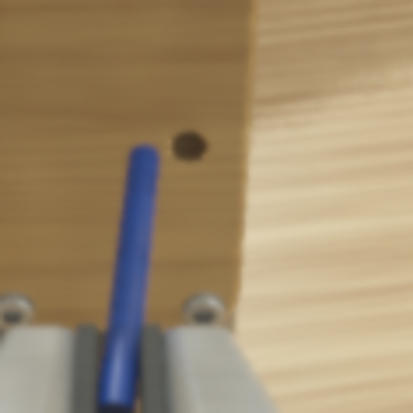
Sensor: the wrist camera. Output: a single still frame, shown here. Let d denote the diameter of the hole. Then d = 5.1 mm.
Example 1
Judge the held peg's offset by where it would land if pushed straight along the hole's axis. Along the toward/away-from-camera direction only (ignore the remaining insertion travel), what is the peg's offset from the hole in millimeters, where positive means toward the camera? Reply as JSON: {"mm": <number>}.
{"mm": 4}
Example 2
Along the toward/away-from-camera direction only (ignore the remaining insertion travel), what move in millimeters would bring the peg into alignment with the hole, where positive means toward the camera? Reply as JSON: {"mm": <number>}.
{"mm": -4}
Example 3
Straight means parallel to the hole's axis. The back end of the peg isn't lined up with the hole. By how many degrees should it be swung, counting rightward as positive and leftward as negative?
+5°
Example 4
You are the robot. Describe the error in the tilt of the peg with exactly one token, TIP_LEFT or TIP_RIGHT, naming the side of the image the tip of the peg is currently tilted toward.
TIP_RIGHT
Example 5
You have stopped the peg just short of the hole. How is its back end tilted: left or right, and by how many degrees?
Left, 5°
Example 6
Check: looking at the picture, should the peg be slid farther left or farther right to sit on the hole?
Farther right
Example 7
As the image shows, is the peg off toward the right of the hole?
No
